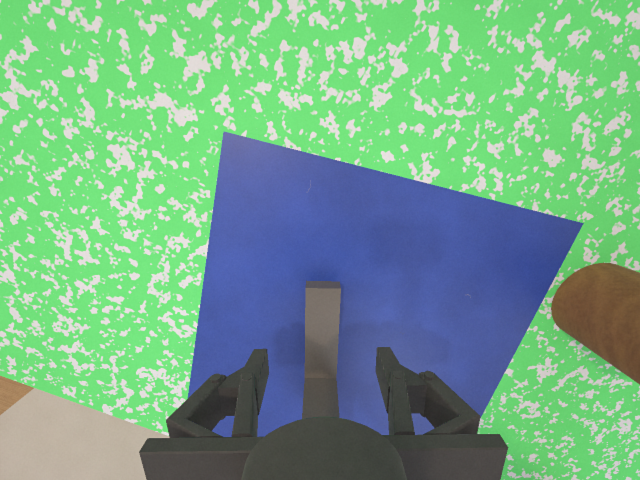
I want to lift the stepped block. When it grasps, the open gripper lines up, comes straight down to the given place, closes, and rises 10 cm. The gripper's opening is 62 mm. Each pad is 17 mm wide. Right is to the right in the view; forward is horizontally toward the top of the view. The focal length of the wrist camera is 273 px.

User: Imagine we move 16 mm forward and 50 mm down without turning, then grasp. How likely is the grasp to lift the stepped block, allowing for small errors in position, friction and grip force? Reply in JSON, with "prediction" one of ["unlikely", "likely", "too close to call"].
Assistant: {"prediction": "likely"}

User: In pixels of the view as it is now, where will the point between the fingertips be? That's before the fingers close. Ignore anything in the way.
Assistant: (321, 293)
